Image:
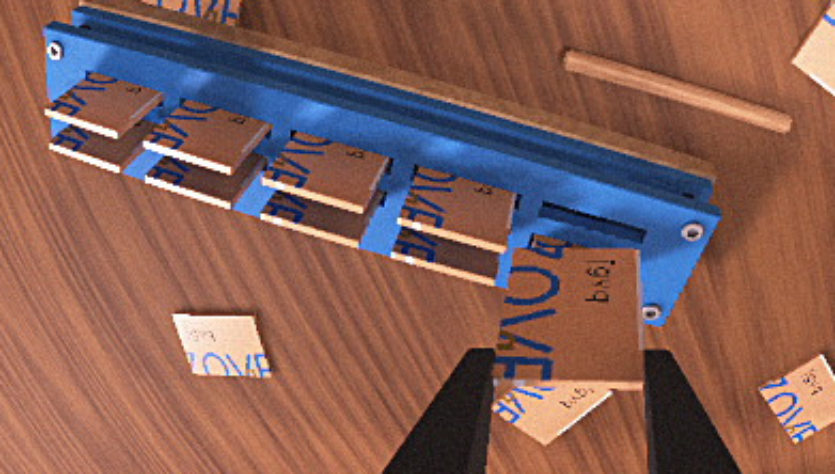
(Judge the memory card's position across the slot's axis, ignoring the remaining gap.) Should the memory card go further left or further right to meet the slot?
right
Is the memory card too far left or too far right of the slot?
left
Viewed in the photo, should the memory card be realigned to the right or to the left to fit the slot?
Right
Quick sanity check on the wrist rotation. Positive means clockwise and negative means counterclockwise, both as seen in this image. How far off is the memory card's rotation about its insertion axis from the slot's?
-18.5°
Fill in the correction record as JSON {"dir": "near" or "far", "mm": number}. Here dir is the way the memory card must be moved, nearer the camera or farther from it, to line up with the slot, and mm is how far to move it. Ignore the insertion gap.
{"dir": "far", "mm": 14.1}
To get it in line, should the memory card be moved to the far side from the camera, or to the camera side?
To the far side from the camera, 14.1 mm.
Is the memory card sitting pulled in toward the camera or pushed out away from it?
Pulled in toward the camera, 14.1 mm.
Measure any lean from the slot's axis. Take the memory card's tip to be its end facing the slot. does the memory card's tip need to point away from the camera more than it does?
yes
